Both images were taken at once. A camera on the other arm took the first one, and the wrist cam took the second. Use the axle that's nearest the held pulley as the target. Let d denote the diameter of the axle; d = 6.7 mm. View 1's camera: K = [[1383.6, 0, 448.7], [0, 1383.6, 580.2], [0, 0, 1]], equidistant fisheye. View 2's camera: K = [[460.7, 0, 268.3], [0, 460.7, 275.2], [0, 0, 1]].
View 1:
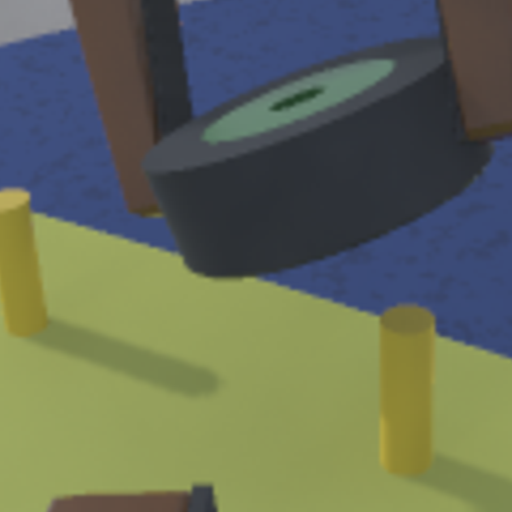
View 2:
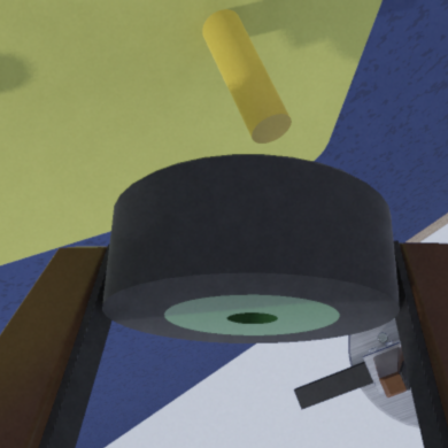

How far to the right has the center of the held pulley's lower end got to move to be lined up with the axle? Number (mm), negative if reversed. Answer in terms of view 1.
+8.0
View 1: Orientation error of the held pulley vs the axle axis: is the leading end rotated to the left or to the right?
right
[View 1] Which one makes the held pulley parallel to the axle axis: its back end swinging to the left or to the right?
right
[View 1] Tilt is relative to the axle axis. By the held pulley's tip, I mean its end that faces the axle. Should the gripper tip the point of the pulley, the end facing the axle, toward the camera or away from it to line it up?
Away from it
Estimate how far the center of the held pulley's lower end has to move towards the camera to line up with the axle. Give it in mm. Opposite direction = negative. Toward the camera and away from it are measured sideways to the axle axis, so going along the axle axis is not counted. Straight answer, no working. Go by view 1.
+3.4
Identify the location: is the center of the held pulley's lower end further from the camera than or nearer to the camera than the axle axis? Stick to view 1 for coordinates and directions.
further
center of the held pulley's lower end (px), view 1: (339, 205)
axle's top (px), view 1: (407, 319)
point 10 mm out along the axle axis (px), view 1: (408, 246)
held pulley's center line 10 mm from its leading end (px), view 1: (308, 127)
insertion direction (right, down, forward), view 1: [-0.03, 0.73, 0.68]
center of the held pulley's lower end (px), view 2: (253, 226)
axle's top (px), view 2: (271, 129)
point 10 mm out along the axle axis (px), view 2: (298, 183)
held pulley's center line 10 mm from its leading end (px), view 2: (252, 293)
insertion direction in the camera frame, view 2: [-0.39, -0.88, 0.28]
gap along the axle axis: 13.7 mm
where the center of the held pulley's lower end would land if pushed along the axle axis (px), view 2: (219, 149)
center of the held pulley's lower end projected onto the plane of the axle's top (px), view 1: (341, 305)
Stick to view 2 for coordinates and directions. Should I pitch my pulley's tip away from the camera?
No.
